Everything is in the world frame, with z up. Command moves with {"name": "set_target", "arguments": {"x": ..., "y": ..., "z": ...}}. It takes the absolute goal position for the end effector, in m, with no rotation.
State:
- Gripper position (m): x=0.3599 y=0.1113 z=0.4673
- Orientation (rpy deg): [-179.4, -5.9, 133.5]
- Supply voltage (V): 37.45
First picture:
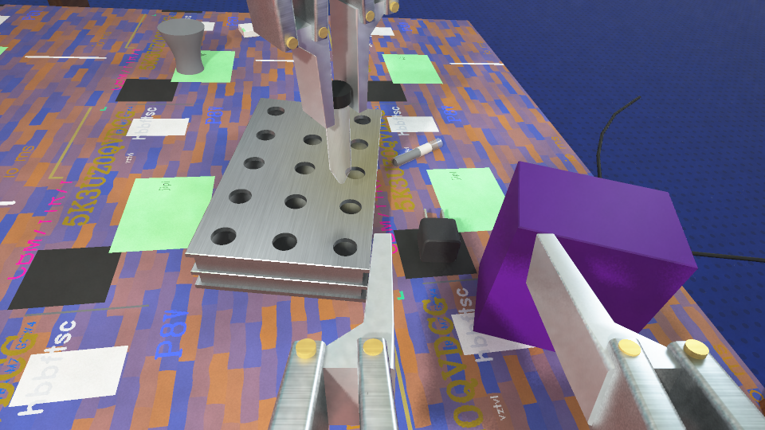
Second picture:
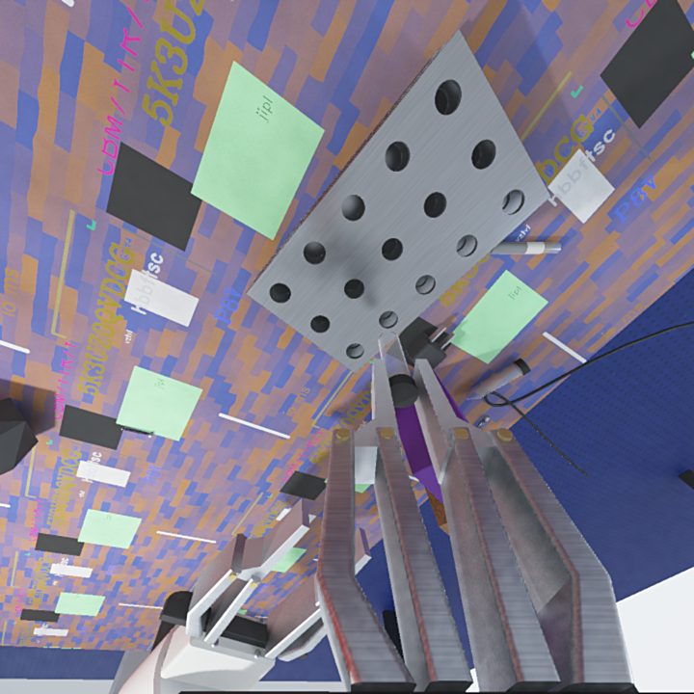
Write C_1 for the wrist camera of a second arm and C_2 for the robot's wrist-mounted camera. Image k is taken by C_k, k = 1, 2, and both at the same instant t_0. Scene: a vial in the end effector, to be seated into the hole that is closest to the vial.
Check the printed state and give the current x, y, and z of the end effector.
x=0.3599 y=0.1113 z=0.4673
